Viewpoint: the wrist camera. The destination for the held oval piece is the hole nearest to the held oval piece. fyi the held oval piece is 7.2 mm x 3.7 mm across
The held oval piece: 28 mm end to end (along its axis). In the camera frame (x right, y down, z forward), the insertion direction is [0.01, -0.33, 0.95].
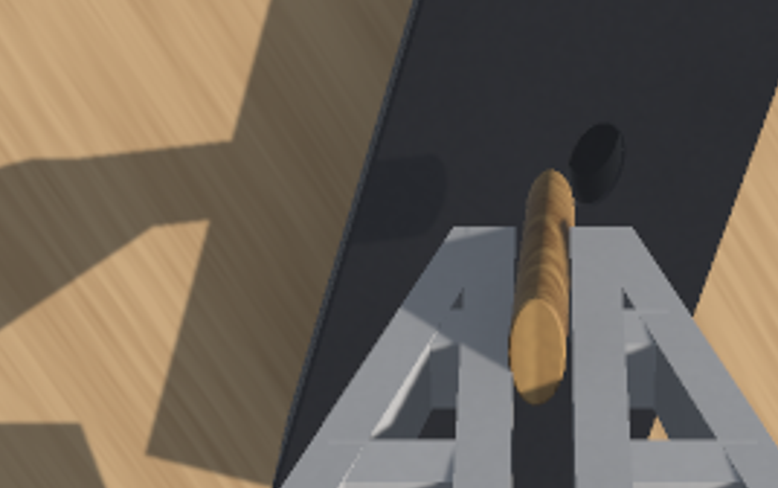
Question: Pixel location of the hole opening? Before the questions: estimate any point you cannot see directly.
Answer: (594, 165)

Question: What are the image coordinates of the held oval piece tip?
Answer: (550, 214)

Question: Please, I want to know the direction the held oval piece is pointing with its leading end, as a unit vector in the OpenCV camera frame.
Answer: [0.04, -0.16, 0.99]

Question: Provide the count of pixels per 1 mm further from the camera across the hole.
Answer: 11.2

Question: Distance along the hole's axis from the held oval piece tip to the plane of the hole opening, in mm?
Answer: 8.3 mm

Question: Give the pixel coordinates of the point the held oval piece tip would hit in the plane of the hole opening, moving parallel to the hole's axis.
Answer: (551, 165)

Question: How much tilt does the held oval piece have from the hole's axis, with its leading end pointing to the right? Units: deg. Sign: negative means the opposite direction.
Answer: 1

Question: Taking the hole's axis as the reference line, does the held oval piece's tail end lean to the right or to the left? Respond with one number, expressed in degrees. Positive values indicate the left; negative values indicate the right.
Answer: 1

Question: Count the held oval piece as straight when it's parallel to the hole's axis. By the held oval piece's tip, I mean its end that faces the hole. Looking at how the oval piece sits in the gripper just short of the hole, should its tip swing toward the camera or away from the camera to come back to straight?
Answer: Its tip should swing 10° toward the camera.

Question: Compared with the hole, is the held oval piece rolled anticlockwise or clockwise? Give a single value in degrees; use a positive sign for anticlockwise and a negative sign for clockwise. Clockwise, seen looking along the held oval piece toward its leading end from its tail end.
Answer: 17

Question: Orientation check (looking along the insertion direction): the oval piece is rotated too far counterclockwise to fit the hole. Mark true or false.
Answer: True

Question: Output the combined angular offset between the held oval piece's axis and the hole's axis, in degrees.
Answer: 10°
